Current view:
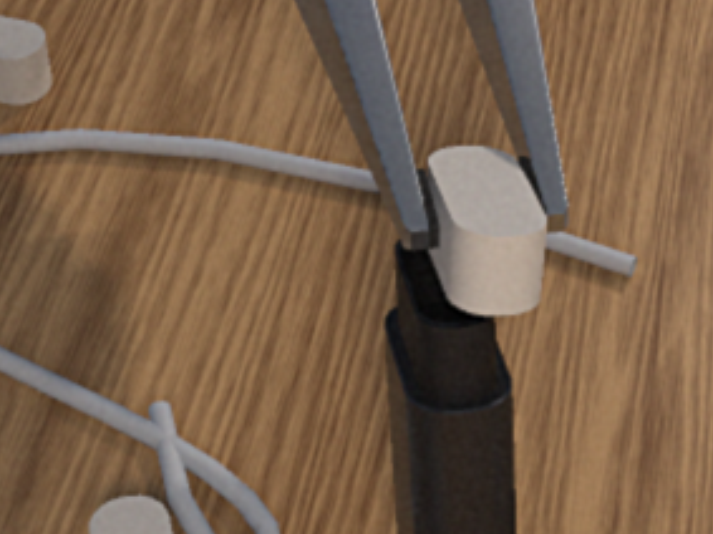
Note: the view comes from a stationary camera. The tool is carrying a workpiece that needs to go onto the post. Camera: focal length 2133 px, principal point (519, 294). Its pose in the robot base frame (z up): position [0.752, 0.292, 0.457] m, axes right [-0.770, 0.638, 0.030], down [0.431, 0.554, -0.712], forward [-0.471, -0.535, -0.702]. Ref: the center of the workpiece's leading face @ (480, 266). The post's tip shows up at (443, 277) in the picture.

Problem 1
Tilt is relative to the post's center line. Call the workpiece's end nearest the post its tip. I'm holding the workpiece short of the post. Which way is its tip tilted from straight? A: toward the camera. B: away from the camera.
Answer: A
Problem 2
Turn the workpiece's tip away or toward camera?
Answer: away
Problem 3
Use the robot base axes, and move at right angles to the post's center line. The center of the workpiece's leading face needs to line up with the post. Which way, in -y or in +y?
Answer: -y
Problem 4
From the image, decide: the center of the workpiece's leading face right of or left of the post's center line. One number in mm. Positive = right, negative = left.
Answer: +8.8
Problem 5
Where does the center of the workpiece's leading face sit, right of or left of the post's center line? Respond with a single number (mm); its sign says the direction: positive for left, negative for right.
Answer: -8.8
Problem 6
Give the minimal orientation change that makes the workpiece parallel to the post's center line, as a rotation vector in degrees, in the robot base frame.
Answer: [1, 6, 1]
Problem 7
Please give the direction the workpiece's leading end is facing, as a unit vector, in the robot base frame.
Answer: [0.22, 0.20, -0.95]
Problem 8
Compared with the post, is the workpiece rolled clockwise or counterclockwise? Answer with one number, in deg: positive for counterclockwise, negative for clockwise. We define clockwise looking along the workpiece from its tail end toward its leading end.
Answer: 0
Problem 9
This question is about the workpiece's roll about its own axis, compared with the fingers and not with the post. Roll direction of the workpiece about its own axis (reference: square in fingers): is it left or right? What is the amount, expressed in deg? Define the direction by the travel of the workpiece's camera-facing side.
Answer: 0°
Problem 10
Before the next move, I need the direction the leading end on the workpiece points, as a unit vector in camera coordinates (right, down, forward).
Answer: [-0.07, 0.89, 0.46]
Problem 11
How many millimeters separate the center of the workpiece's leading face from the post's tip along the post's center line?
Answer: 1.9 mm
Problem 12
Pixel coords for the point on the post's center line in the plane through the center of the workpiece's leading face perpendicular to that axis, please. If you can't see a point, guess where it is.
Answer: (442, 270)
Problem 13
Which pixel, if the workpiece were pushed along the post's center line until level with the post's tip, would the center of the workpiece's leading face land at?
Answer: (480, 273)
